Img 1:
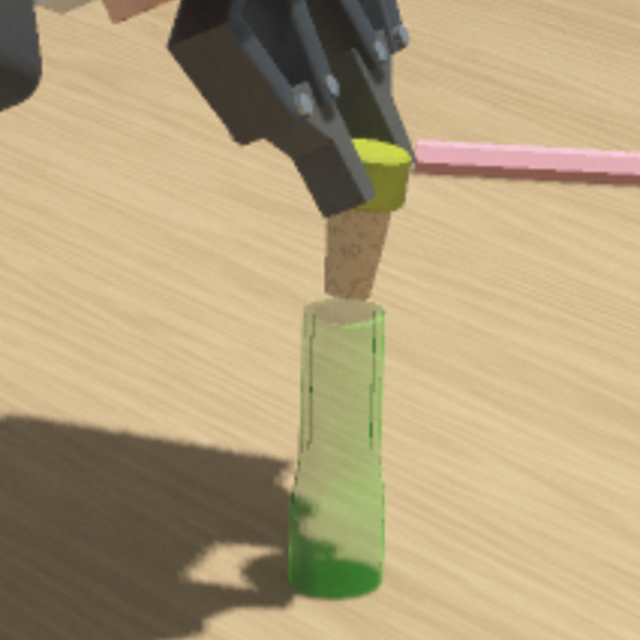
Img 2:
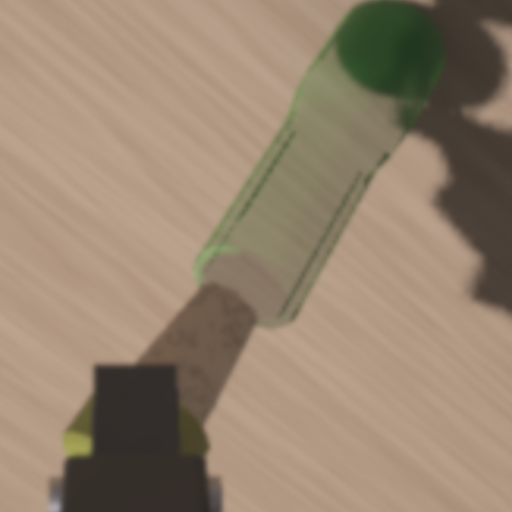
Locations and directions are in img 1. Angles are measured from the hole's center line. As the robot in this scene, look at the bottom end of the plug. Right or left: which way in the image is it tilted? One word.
left

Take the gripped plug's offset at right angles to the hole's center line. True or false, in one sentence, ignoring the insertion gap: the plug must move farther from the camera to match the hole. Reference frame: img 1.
True, it must move farther from the camera.

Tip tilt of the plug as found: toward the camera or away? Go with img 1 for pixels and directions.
As found, the tip is tilted 5° toward the camera.

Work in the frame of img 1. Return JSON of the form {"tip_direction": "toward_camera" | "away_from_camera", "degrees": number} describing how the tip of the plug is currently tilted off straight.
{"tip_direction": "toward_camera", "degrees": 5}

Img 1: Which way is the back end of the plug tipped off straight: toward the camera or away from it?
The back end is tipped away from the camera.
